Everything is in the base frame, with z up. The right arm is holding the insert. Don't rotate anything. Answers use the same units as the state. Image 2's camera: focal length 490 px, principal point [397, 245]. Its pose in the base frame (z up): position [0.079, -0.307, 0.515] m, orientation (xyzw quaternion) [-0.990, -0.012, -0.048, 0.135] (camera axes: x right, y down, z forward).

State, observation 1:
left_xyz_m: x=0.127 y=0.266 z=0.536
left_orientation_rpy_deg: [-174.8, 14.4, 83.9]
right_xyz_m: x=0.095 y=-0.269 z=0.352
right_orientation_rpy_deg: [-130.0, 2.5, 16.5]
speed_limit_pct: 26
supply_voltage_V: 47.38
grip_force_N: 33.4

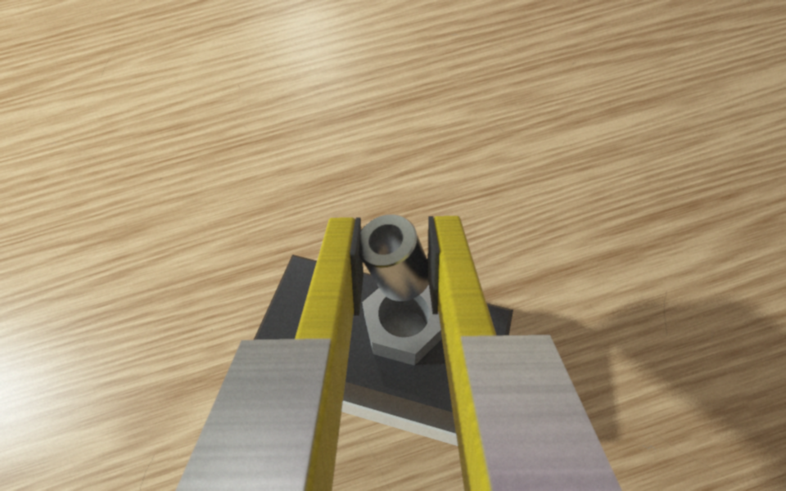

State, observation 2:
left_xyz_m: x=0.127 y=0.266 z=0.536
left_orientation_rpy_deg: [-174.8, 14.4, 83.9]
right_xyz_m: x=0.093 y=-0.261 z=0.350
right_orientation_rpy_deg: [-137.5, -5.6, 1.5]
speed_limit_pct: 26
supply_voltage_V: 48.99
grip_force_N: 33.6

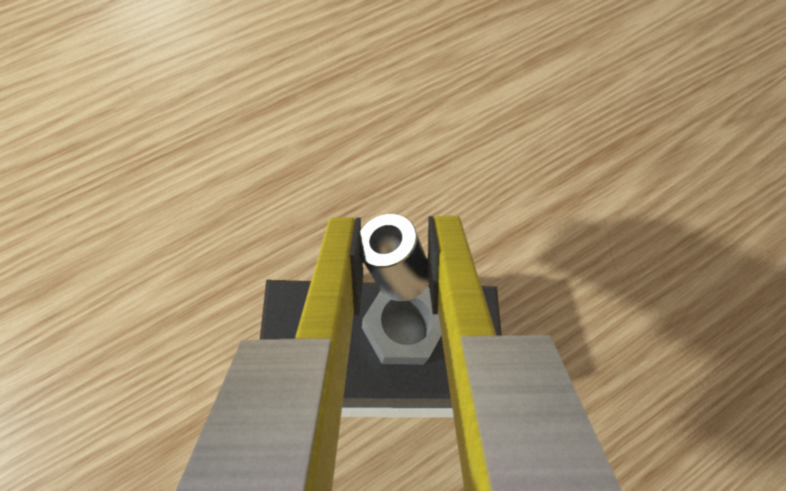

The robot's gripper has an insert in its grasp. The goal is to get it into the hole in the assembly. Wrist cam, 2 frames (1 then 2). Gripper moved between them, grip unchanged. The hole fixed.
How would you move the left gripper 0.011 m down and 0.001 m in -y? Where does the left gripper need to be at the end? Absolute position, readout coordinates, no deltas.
x=0.127 y=0.265 z=0.525
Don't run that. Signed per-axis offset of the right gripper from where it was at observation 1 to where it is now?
x=-0.002 y=0.008 z=-0.002
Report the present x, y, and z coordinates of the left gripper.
x=0.127 y=0.266 z=0.536
